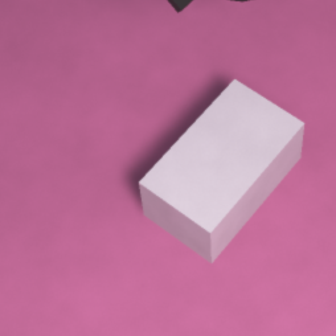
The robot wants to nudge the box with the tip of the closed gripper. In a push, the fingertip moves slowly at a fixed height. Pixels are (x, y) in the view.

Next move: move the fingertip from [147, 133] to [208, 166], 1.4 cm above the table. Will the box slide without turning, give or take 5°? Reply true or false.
true
